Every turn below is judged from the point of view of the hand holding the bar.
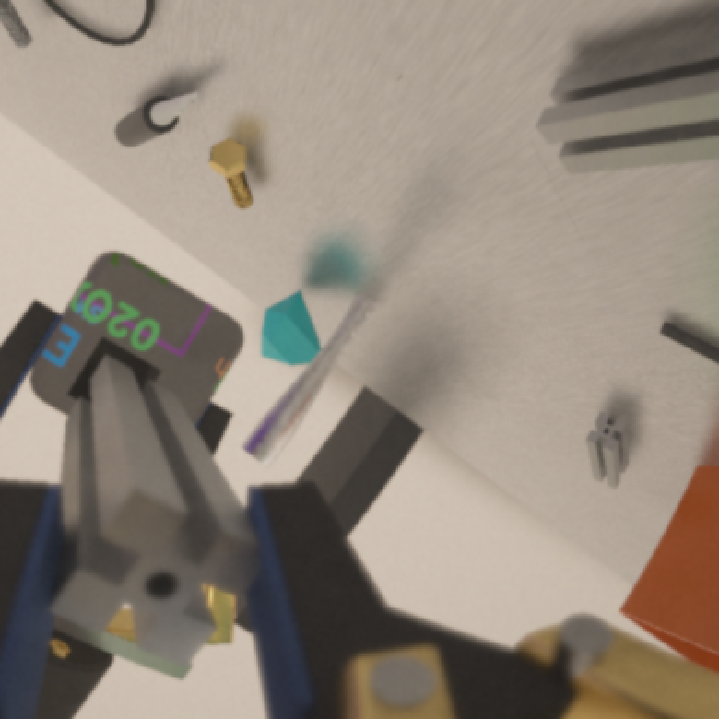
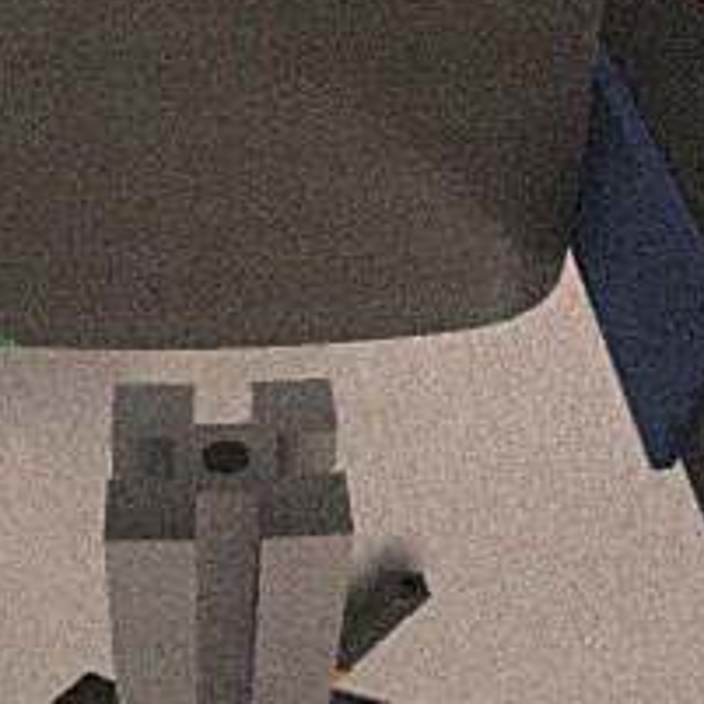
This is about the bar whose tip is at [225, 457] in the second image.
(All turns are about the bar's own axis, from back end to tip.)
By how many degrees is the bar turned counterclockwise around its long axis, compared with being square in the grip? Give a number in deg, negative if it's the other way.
-31
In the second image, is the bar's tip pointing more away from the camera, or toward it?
Toward
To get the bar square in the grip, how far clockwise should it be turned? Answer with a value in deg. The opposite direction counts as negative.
-31
